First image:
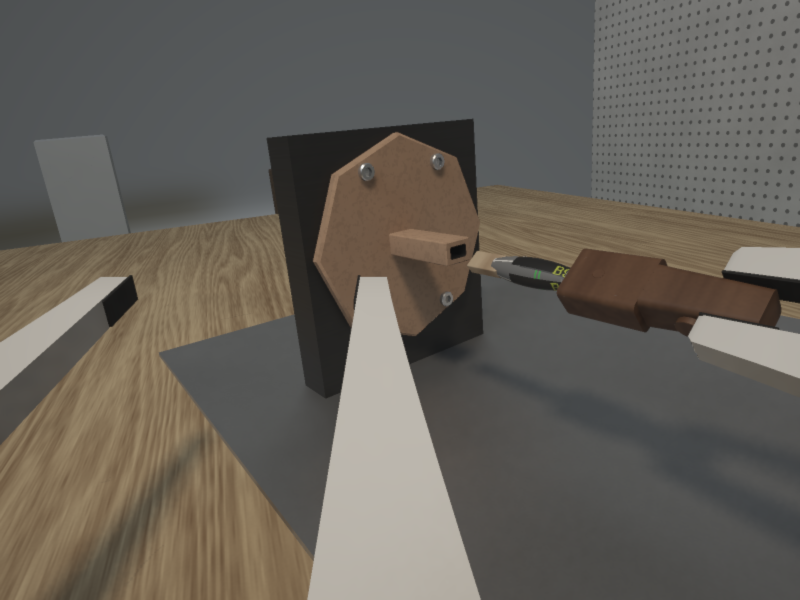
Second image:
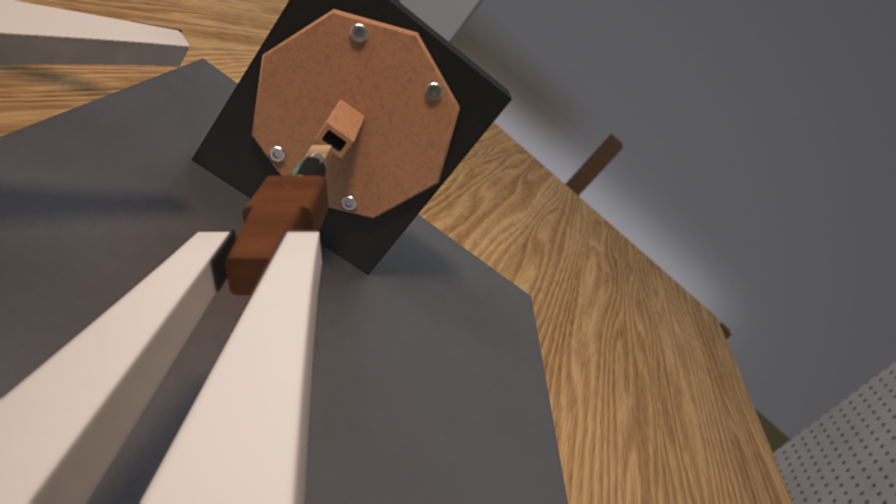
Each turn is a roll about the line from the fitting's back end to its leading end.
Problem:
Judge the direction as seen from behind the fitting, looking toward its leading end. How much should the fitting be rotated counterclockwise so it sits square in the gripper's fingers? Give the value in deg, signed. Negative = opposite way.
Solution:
0
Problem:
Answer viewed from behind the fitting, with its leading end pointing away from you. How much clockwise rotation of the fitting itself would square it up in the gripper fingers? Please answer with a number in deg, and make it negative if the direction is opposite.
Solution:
0
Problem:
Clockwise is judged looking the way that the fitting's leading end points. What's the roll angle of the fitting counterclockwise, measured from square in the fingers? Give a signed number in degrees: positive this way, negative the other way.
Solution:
0
